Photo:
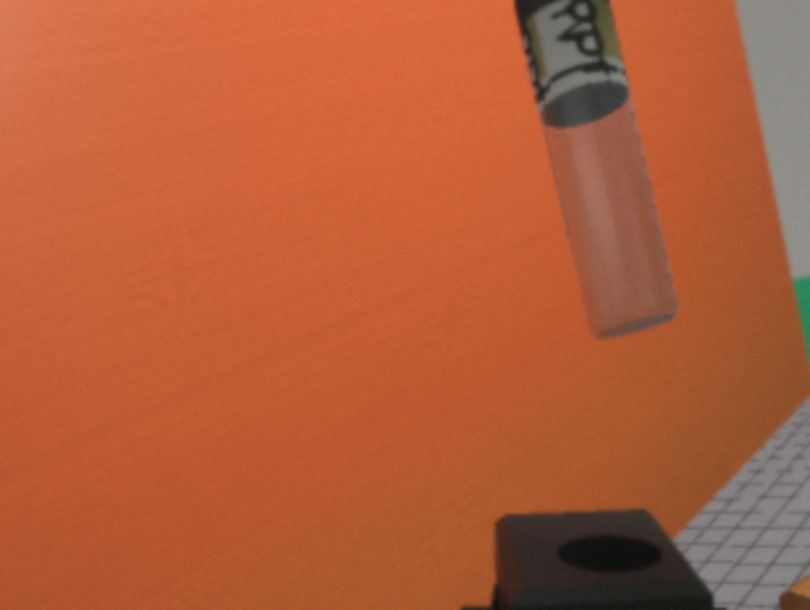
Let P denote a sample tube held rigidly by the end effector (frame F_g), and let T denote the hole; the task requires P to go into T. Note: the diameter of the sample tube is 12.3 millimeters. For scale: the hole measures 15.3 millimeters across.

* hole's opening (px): [609, 552]
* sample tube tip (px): [634, 326]
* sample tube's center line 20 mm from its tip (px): [601, 180]
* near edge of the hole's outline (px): [608, 572]
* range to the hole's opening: 12.2 cm
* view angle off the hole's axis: 69°
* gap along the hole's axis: 31.6 mm
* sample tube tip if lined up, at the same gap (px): [614, 329]
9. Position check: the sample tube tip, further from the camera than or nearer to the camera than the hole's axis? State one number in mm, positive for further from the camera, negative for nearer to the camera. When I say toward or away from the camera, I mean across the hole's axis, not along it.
3.7
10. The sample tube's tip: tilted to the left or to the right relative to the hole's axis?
right
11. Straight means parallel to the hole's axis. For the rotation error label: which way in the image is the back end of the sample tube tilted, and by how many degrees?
Left, 14°
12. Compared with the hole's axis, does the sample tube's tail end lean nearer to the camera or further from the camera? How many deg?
further, 14°
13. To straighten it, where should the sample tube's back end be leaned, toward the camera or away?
It should be leaned toward the camera.
